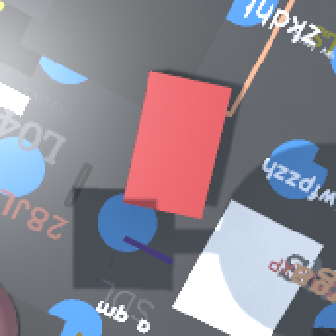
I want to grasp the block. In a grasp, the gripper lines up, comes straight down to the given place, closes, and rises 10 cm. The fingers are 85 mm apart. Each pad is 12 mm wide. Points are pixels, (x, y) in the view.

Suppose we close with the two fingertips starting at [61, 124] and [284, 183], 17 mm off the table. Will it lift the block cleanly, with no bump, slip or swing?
Yes.
